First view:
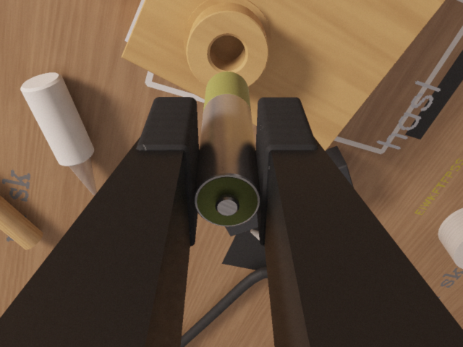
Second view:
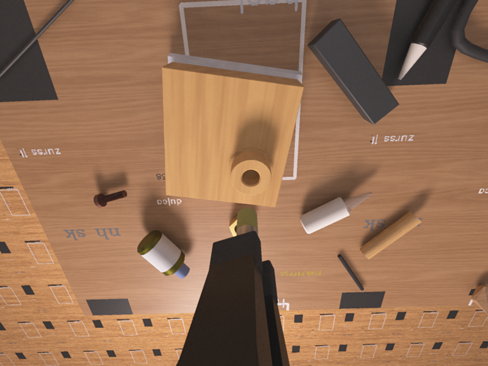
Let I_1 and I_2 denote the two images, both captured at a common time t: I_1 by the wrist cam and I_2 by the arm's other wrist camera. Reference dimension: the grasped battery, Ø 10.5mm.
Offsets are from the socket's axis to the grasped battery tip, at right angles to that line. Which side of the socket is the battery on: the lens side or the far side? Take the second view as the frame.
the far side
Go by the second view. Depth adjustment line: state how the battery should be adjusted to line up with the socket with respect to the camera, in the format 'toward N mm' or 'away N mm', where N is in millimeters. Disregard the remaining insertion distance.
toward 1.1 mm
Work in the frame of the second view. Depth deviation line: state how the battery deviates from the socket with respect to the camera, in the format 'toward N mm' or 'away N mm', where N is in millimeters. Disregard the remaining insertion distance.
away 1.1 mm
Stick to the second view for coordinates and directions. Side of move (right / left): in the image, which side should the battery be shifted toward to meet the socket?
Right
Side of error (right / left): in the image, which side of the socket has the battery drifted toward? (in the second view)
Left
